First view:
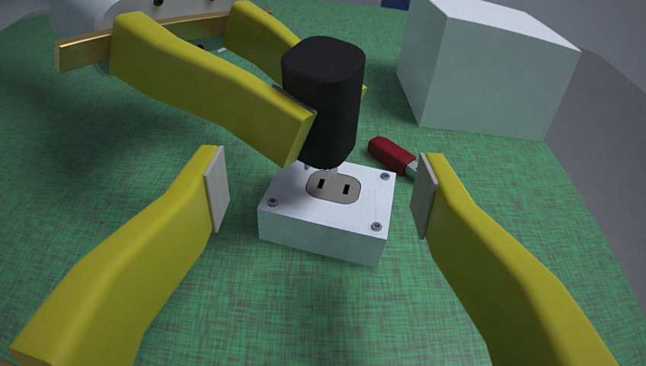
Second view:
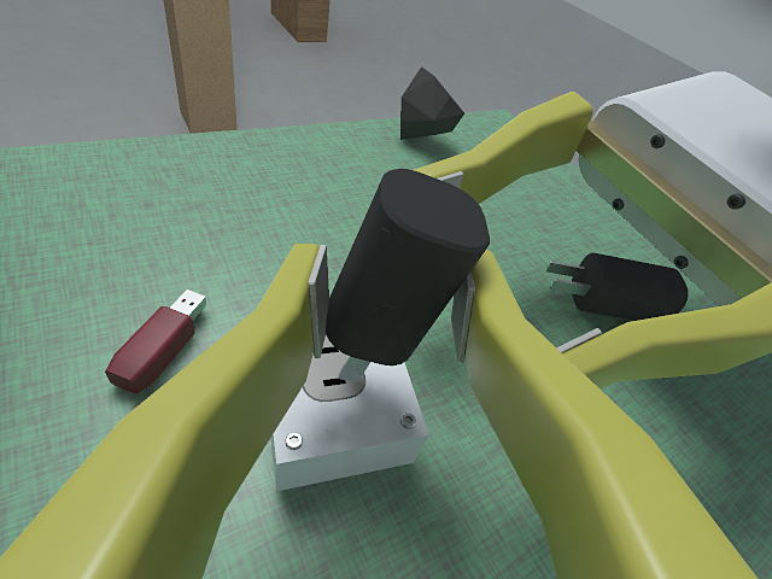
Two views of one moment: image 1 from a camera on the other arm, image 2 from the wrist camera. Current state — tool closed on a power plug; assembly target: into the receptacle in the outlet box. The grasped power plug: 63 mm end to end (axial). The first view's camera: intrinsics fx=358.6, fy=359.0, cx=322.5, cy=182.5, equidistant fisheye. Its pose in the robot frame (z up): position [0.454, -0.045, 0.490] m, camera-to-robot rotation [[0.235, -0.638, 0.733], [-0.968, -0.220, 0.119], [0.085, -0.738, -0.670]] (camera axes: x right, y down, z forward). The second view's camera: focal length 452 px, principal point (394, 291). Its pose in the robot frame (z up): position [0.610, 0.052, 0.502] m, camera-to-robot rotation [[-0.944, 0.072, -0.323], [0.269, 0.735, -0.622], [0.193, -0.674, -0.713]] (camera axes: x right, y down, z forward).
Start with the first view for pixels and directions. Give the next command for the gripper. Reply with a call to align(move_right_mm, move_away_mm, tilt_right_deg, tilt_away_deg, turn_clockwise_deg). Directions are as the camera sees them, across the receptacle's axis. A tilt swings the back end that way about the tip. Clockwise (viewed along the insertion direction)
align(6.9, 2.7, 3, 11, -17)
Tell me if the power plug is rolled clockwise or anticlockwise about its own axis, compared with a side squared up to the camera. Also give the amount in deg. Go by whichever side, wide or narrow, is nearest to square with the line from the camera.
30.2 deg clockwise
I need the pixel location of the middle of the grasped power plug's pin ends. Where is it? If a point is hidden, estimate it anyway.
(320, 171)
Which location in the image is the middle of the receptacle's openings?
(333, 186)
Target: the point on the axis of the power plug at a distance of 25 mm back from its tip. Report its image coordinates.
(321, 133)
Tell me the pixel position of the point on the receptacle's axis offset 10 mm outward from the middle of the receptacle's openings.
(335, 170)
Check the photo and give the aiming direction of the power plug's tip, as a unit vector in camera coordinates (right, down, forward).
[-0.02, 0.60, 0.80]
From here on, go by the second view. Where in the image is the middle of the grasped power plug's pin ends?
(349, 362)
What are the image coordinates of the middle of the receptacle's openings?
(331, 365)
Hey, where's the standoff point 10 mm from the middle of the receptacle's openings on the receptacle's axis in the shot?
(333, 348)
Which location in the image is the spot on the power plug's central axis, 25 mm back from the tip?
(377, 312)
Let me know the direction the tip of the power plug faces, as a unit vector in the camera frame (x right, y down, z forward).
[-0.38, 0.66, 0.65]
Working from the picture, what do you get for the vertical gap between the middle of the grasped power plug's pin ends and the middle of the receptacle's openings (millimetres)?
10.7
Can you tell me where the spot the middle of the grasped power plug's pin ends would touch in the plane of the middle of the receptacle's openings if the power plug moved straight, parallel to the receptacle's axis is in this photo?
(345, 380)
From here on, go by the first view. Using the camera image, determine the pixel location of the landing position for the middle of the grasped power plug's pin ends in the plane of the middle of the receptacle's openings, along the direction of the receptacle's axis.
(319, 188)
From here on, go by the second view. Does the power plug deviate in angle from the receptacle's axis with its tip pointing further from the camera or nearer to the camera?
nearer
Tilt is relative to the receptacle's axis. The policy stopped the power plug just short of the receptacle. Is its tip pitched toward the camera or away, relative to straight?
Its tip is pitched toward the camera.
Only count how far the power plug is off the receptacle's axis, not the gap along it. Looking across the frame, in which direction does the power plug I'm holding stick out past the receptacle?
To the right.
